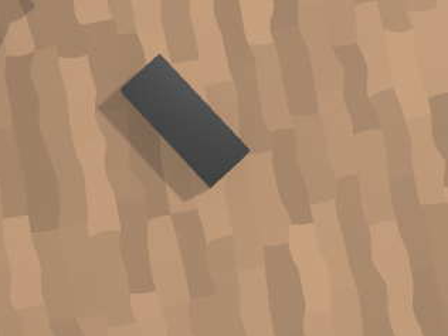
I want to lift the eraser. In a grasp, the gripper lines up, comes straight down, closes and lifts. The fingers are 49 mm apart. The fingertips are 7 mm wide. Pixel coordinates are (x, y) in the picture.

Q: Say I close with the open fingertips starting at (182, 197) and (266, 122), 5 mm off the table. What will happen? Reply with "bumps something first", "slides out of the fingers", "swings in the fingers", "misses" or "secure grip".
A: secure grip
